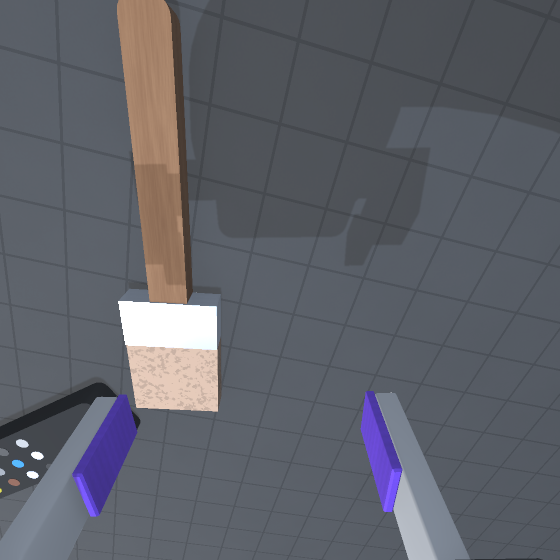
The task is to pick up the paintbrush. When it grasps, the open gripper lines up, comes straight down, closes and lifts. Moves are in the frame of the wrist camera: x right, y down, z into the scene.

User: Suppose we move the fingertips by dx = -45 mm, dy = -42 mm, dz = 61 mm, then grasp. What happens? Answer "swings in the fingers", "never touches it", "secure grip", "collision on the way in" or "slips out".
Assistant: secure grip
